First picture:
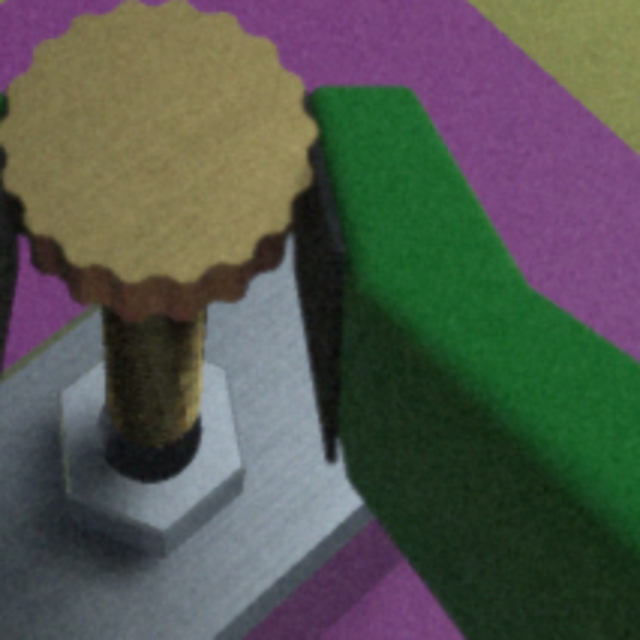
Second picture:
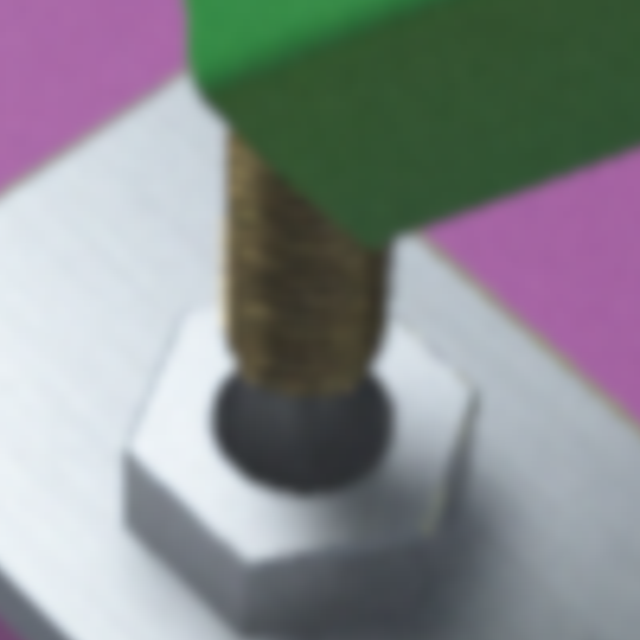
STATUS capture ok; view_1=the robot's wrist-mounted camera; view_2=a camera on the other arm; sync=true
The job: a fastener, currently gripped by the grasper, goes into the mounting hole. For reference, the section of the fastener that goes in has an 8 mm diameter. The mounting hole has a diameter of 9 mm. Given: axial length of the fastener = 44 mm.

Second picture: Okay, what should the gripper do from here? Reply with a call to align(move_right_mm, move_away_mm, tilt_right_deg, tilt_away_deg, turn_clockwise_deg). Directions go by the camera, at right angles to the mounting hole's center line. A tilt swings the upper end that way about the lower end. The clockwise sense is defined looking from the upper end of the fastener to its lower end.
align(0.1, -0.3, 0, 0, 0)
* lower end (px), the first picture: [153, 399]
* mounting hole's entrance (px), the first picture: [149, 428]
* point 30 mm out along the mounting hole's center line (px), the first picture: [149, 280]
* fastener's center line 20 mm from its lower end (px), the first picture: [154, 299]
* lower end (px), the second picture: [304, 332]
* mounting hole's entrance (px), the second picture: [303, 418]
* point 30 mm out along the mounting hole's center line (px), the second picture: [323, 12]
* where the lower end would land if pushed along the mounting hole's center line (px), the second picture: [300, 413]
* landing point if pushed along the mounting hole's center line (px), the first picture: [153, 427]
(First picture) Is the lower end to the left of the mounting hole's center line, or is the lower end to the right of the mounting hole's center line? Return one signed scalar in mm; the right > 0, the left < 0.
0.3
